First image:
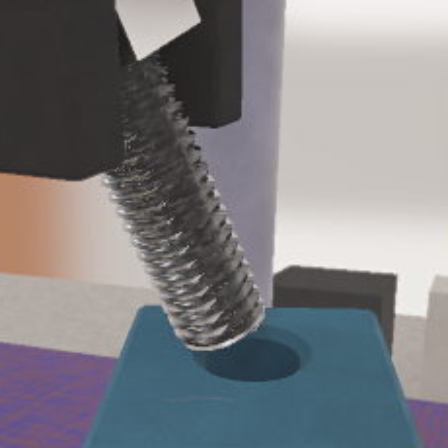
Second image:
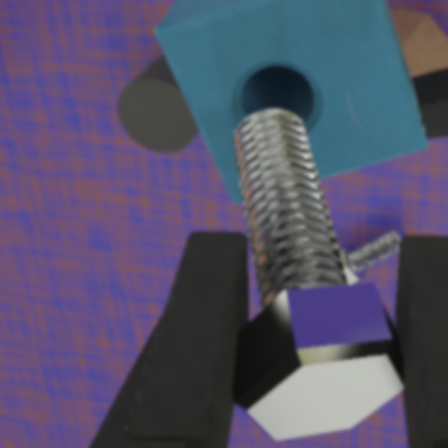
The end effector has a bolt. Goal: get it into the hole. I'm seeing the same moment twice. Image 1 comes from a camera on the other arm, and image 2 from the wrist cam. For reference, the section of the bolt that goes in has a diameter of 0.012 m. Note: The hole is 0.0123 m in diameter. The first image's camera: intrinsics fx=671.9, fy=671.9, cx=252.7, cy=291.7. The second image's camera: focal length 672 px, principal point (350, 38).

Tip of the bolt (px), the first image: (223, 325)
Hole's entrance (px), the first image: (252, 350)
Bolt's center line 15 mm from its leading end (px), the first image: (177, 224)
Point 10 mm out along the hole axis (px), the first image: (253, 276)
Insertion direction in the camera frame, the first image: [-0.02, 0.92, 0.40]
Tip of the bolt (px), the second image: (268, 133)
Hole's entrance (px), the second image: (277, 103)
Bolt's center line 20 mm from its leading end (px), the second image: (291, 233)
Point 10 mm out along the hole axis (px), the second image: (271, 132)
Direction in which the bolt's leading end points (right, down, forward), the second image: [-0.25, -0.59, 0.76]
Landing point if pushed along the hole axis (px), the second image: (269, 127)
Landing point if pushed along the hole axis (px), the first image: (223, 340)

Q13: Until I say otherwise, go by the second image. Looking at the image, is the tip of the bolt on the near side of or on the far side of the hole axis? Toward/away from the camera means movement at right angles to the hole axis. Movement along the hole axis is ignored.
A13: Far side

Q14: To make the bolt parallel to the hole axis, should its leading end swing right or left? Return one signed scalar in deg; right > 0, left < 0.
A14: 17

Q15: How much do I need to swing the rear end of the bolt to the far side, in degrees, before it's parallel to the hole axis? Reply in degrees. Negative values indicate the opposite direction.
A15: -14

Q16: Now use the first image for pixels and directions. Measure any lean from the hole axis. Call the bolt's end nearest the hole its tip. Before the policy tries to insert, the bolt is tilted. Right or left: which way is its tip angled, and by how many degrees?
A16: Right, 20 degrees
